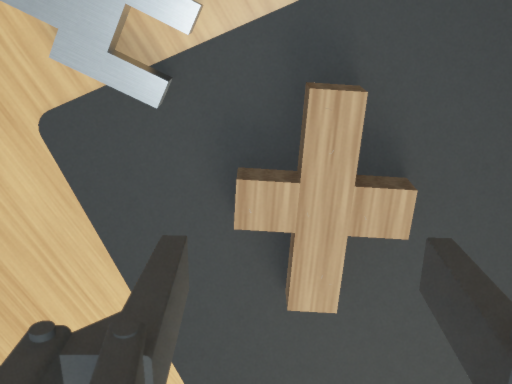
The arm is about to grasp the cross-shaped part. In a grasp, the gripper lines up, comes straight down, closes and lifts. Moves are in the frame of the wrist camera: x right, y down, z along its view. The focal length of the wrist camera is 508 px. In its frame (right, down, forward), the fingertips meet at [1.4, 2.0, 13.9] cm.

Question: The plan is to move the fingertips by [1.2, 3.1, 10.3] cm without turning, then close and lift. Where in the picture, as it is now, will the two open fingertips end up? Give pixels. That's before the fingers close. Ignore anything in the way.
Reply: [243, 298] and [377, 299]

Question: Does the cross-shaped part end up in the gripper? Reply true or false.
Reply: true

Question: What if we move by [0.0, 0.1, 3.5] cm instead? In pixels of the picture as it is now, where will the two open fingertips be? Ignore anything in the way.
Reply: [201, 250] and [389, 252]

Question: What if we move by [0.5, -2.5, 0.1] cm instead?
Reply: [208, 169] and [441, 171]

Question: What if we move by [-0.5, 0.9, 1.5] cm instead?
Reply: [177, 285] and [388, 287]
